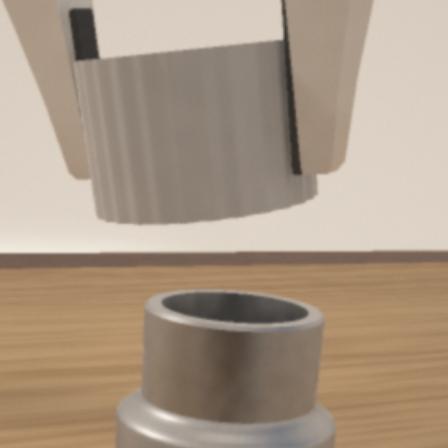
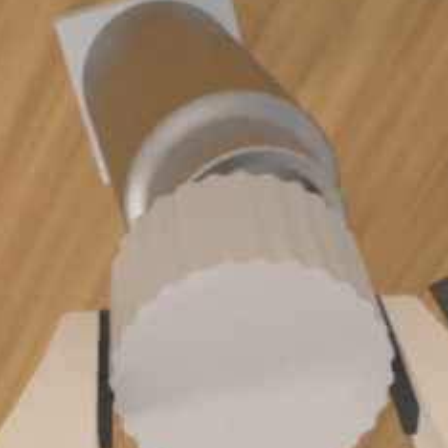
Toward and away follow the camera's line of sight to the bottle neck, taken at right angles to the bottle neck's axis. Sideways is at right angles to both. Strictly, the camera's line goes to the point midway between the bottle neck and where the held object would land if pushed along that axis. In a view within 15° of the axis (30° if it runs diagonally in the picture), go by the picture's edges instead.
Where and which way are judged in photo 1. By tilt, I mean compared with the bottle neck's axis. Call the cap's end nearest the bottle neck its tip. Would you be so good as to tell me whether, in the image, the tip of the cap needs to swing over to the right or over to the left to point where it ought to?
It needs to swing 10° over to the left.
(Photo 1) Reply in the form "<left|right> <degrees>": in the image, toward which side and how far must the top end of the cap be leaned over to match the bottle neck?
right 10
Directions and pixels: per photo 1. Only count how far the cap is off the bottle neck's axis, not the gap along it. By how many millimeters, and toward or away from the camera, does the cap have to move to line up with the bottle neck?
3.1 mm toward the camera.
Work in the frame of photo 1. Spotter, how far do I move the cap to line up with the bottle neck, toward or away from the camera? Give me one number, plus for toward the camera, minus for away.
+3.1 mm
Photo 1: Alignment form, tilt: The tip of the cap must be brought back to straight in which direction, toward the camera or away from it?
The tip must be brought back 3° toward the camera.
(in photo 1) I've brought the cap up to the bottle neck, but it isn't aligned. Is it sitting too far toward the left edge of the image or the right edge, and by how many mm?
The left edge, 5.3 mm
